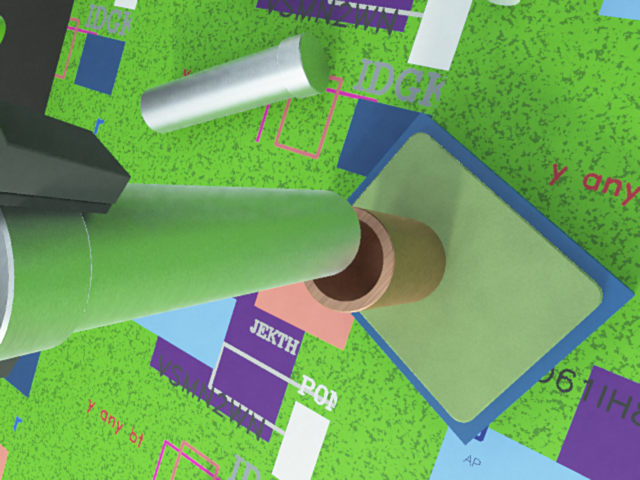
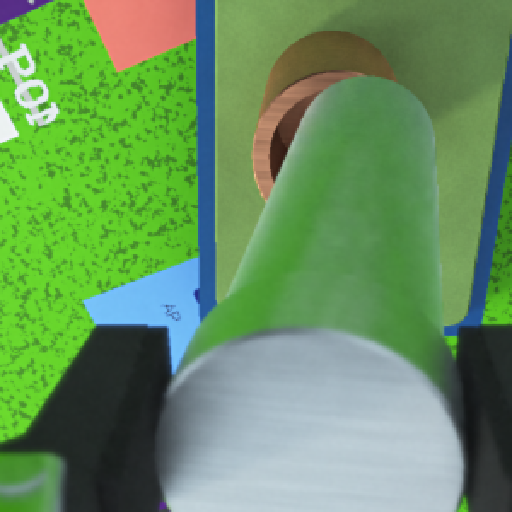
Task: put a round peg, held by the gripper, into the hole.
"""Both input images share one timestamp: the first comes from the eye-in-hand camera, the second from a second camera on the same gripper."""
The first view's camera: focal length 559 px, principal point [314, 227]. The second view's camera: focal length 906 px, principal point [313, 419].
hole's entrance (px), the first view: [344, 258]
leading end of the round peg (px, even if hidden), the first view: [325, 232]
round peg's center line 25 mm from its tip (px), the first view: [282, 236]
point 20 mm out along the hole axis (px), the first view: [316, 258]
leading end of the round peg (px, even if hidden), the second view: [366, 145]
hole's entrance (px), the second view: [336, 159]
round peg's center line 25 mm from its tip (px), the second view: [359, 183]
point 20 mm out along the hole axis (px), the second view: [338, 185]
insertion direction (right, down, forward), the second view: [0.00, -0.51, 0.86]
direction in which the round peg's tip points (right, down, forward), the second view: [0.10, -0.54, 0.84]
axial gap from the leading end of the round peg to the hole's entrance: 13 mm
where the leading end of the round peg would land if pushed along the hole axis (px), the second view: [363, 130]
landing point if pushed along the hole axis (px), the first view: [342, 234]

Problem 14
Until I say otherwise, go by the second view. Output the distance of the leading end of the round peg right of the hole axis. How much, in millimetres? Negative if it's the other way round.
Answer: 6

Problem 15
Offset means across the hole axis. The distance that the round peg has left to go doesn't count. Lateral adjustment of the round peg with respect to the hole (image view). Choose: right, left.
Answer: Left

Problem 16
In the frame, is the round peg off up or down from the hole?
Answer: up

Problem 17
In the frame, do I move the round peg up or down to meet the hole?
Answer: down

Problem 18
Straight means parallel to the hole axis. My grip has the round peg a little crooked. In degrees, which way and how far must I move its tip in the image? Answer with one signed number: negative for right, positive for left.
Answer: 6°

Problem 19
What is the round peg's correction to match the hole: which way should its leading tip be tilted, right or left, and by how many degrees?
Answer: Left, 6 degrees

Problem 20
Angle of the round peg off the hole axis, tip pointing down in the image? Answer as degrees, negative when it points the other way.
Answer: -2

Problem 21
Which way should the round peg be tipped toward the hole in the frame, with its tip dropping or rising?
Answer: dropping

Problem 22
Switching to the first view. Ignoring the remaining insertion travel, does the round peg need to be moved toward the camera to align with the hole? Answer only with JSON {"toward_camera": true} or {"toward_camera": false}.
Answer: {"toward_camera": true}
